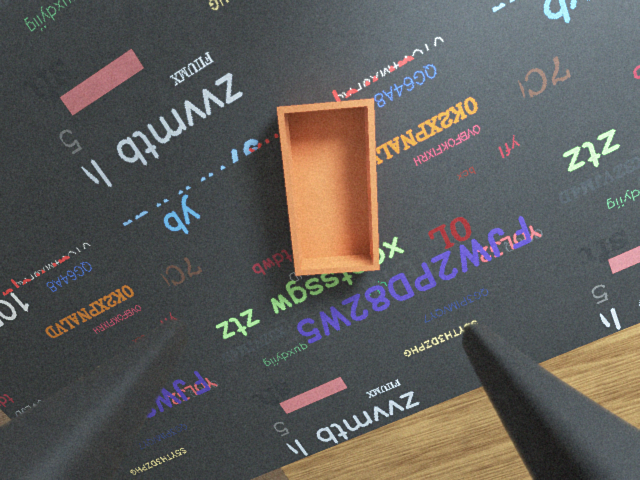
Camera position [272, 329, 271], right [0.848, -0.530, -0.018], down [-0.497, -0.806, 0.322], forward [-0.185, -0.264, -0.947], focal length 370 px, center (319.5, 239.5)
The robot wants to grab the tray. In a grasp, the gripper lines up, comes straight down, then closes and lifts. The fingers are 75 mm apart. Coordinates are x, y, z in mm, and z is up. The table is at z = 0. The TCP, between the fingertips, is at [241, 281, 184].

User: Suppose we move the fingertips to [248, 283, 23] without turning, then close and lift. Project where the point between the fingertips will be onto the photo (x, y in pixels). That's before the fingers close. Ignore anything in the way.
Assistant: [332, 193]

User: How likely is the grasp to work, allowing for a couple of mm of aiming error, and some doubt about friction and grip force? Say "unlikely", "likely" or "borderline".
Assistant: borderline

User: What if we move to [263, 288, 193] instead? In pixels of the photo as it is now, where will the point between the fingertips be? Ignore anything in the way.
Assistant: [387, 290]

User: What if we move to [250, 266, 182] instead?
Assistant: [379, 353]

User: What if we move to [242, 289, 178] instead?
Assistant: [310, 298]

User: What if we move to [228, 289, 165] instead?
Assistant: [277, 298]

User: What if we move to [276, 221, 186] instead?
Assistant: [532, 437]

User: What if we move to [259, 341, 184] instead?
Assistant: [249, 93]
